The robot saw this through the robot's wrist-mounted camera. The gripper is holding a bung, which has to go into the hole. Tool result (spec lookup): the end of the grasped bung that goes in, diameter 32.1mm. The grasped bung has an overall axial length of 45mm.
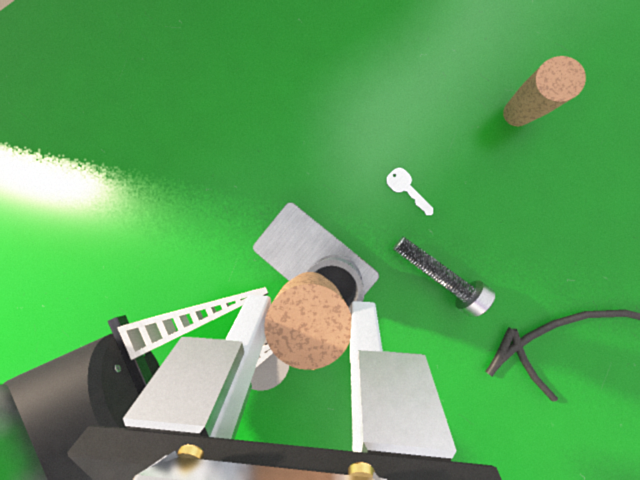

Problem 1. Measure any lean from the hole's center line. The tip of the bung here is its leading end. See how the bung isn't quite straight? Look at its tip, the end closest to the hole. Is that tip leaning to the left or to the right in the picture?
Left
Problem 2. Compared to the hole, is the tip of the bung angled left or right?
Left.
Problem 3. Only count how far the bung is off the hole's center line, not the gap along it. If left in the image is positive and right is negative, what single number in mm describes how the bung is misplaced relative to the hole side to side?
+11.5 mm
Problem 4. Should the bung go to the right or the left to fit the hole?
It should go to the right.
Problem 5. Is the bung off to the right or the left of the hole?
It's off to the left.
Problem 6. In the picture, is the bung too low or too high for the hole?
It's too high in the picture.
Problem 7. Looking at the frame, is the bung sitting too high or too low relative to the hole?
Too high
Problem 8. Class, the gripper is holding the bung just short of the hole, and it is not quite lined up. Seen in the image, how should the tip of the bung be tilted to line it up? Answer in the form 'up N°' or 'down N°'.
down 6°
